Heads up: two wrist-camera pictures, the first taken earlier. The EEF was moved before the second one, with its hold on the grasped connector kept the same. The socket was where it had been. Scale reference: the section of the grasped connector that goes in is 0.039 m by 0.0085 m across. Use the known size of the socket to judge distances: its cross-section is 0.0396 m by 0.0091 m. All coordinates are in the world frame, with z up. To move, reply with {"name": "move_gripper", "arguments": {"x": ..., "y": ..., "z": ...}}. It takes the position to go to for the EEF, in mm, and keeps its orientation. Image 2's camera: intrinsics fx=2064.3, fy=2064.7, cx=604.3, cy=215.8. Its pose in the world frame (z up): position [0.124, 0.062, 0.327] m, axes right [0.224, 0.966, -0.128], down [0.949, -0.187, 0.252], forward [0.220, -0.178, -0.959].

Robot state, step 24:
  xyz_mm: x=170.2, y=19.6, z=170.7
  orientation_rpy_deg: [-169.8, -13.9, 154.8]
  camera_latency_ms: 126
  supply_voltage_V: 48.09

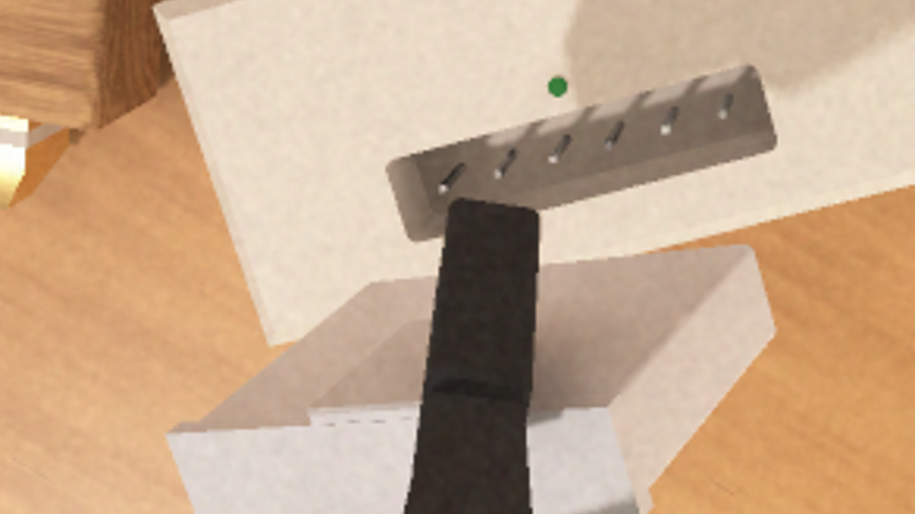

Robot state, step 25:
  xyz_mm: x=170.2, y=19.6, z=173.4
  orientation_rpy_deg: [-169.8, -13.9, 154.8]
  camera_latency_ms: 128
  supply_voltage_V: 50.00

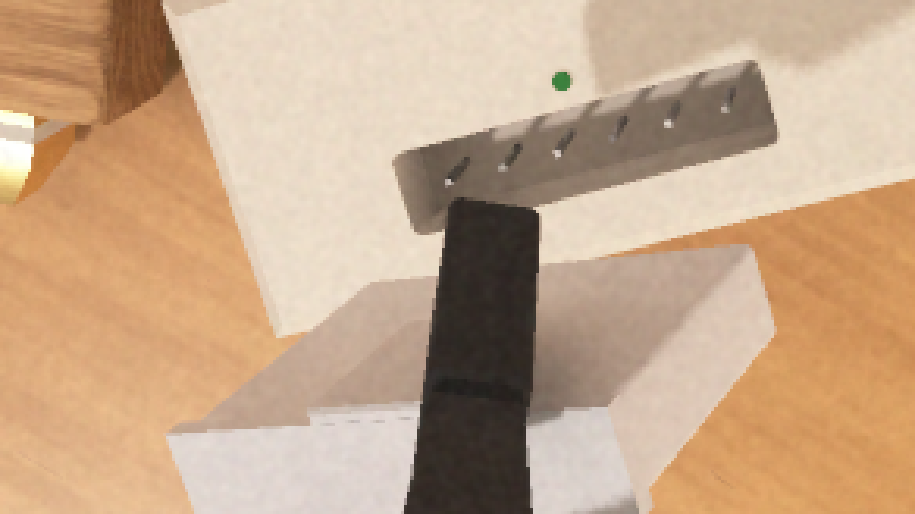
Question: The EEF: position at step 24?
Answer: x=170.2, y=19.6, z=170.7
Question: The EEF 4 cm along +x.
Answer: {"name": "move_gripper", "arguments": {"x": 210.2, "y": 19.6, "z": 173.4}}
